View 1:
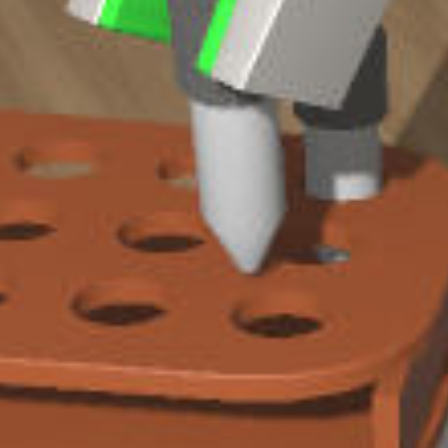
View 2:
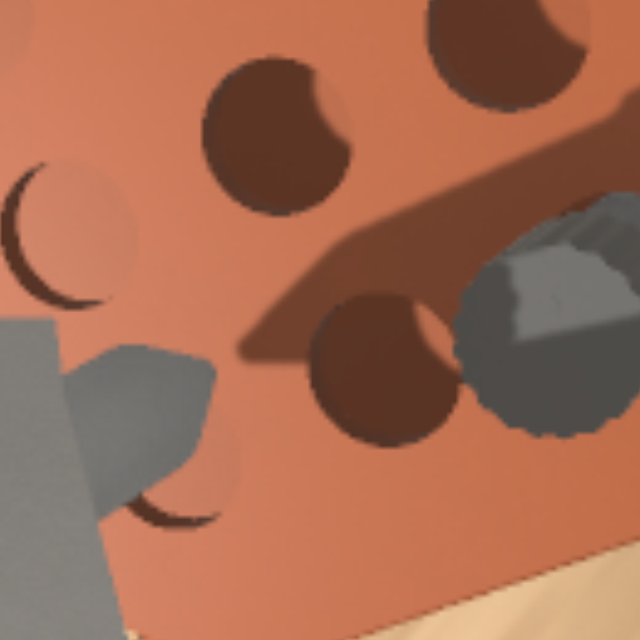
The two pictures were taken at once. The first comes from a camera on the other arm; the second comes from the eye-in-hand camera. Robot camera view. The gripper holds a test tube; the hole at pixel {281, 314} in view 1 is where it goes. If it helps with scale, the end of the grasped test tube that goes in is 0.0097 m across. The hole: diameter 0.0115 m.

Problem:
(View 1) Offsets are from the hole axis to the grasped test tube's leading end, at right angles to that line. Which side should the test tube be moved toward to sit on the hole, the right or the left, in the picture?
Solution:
right
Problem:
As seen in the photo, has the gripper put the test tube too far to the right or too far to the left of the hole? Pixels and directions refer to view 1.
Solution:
It has put it too far to the left.
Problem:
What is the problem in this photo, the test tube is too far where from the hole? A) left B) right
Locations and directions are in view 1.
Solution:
A
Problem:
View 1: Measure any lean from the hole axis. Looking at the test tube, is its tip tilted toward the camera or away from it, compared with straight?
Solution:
away
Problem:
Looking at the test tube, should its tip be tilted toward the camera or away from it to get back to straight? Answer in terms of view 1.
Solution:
toward
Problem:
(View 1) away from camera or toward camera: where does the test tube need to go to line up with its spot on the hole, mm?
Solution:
toward camera, 7.5 mm
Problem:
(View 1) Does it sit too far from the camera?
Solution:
Yes.
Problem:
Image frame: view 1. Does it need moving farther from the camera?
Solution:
No.
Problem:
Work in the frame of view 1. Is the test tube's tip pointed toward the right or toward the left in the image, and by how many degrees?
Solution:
Toward the right, 2°
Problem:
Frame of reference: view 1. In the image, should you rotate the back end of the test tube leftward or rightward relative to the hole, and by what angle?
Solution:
Rightward, 2°
